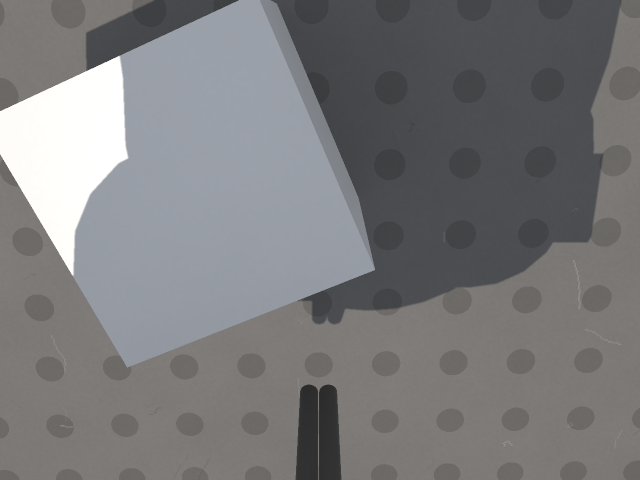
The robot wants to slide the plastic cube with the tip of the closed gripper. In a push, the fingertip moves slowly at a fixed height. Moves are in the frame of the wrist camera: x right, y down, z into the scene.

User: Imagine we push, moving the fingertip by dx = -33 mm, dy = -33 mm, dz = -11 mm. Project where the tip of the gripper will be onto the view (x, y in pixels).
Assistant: (128, 233)

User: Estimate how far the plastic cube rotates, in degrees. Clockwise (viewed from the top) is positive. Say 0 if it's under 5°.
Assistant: 35

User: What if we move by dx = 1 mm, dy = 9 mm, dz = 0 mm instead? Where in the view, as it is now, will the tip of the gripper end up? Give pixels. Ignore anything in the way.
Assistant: (324, 452)
